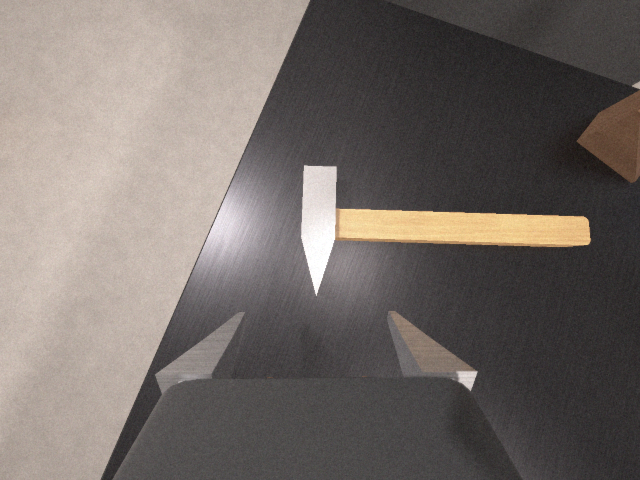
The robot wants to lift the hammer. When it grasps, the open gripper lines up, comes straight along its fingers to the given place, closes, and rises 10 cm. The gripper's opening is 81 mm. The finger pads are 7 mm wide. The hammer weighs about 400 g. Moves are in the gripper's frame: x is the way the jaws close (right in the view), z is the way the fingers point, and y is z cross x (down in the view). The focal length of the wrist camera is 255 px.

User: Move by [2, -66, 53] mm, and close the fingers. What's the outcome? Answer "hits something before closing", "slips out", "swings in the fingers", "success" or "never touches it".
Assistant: never touches it

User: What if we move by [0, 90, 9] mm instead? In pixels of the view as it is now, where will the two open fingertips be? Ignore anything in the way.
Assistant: [263, 403] and [371, 402]

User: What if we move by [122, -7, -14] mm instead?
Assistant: [475, 322] and [630, 320]

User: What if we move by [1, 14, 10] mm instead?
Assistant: [254, 323] and [383, 322]

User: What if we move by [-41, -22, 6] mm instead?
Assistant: [171, 278] and [316, 277]

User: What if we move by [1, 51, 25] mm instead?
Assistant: [263, 348] and [372, 347]

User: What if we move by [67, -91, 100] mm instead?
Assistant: [349, 139] and [451, 139]

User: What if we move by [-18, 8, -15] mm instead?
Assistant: [206, 347] and [359, 345]

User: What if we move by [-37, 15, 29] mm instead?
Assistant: [206, 306] and [322, 305]
